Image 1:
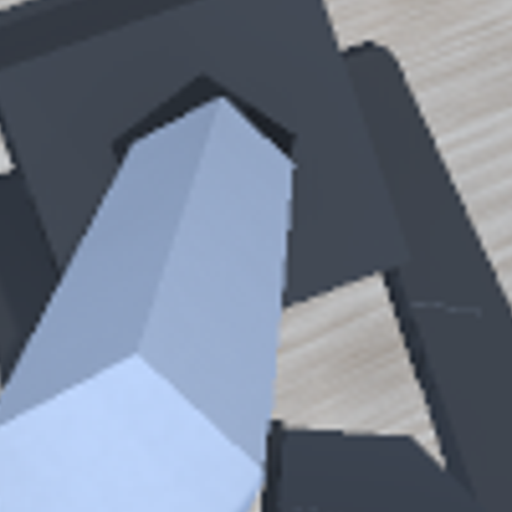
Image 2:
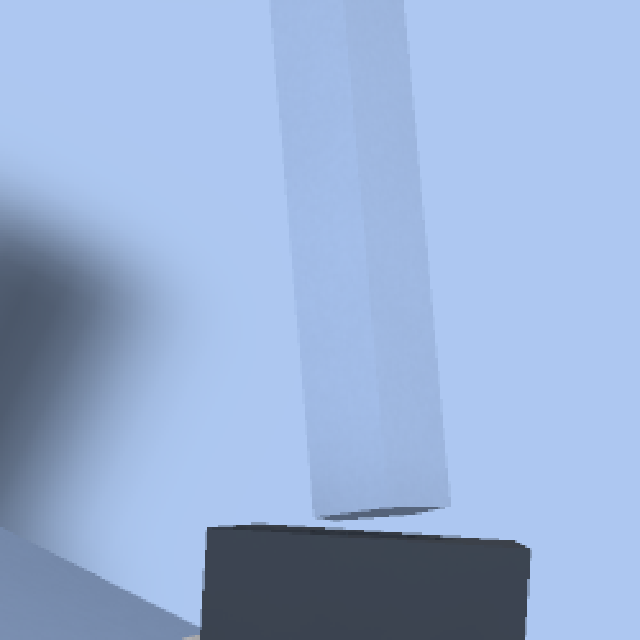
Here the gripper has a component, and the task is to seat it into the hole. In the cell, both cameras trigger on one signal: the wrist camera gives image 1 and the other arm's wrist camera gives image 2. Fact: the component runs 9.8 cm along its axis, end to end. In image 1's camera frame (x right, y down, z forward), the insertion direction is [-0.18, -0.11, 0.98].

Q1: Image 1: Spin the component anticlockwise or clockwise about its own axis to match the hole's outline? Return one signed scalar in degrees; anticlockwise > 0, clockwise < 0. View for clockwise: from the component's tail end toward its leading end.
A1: 8

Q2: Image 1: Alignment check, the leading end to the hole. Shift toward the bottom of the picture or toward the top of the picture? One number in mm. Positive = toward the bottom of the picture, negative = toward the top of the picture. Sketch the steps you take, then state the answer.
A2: Leading end at (210, 179), hole at (204, 169)
Gap along the axis ≈ 2.4 mm
Pushed straight in, it lands at (207, 174)
Its miss has a component of 4.9 px toward the bottom of the picture
Scale that way ≈ 10.52 px/mm
Offset = 4.9 / 10.52 = 0.5 mm
Final answer: -0.5

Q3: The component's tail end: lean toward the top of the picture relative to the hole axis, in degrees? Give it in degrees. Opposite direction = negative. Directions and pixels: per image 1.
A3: 1
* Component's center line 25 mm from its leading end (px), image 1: (195, 230)
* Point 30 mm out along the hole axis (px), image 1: (248, 234)
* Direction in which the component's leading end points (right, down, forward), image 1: [-0.01, -0.09, 1.00]
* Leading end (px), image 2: (380, 513)
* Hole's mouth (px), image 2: (378, 534)
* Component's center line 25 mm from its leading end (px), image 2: (360, 289)
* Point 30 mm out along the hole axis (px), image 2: (396, 262)
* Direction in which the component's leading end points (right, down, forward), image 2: [0.09, 0.99, -0.06]
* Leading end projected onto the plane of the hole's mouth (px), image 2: (379, 534)

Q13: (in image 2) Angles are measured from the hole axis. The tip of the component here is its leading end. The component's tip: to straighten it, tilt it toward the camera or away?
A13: Away, by 4°.
